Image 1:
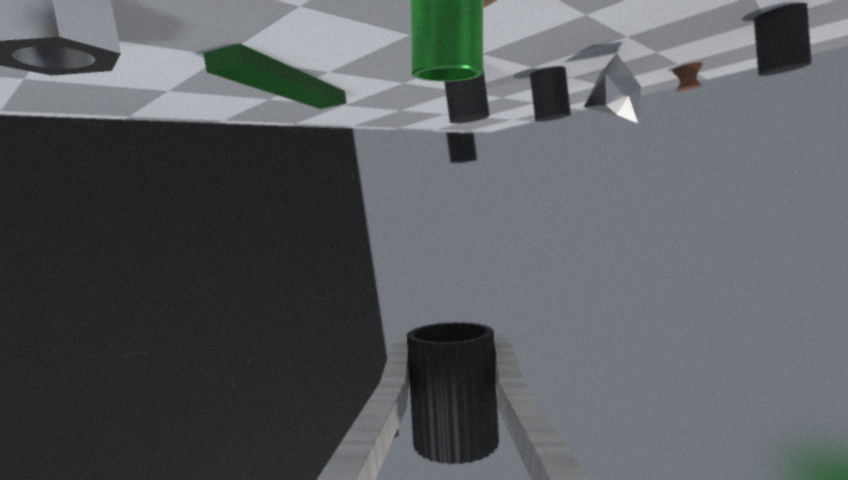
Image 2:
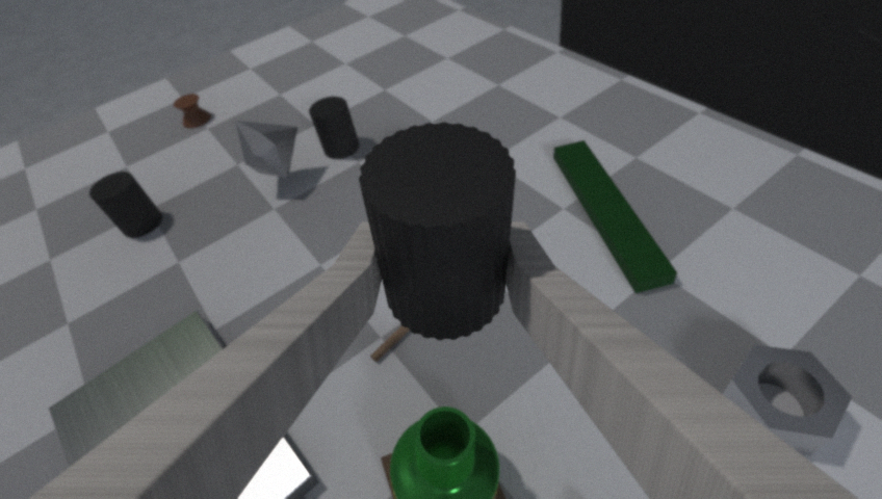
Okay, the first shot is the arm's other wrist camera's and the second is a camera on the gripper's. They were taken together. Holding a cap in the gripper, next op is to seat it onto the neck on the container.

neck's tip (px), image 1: x=447, y=74
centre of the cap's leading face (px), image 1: x=450, y=332
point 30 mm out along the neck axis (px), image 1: x=448, y=192
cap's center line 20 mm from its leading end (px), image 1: x=453, y=403
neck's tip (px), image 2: x=445, y=434
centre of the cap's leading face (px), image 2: x=445, y=287
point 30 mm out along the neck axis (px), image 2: x=445, y=383
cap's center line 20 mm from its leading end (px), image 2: x=440, y=219
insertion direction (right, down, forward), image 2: [0.00, 0.69, 0.72]
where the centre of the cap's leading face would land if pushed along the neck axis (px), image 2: x=444, y=434
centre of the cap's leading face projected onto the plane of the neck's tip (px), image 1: x=447, y=74
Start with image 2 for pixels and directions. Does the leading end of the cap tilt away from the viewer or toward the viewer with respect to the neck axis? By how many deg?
away, 4.5°
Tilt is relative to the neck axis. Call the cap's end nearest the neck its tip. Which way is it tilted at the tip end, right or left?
right
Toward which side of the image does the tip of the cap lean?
Right
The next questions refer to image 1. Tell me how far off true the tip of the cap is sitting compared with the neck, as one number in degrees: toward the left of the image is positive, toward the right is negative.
2.5°
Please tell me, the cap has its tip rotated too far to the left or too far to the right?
Too far to the left.
